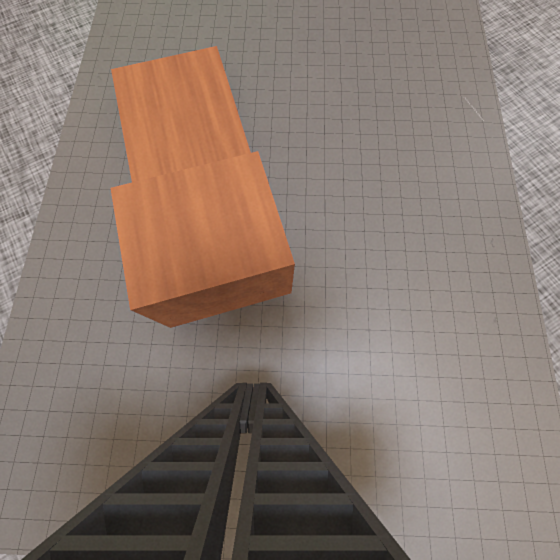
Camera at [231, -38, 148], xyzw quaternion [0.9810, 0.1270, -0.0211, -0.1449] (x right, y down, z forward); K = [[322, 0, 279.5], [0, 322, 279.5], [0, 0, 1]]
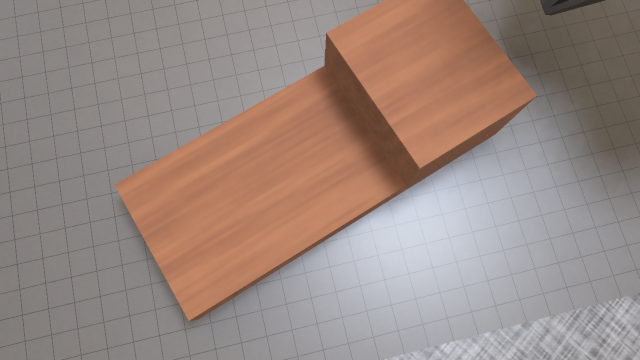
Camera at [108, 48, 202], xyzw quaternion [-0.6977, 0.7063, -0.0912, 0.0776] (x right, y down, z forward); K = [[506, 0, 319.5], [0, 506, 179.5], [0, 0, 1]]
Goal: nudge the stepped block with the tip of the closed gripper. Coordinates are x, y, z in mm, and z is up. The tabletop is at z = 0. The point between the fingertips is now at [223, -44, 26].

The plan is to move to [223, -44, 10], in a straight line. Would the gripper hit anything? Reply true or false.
false

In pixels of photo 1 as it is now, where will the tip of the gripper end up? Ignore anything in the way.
[257, 386]
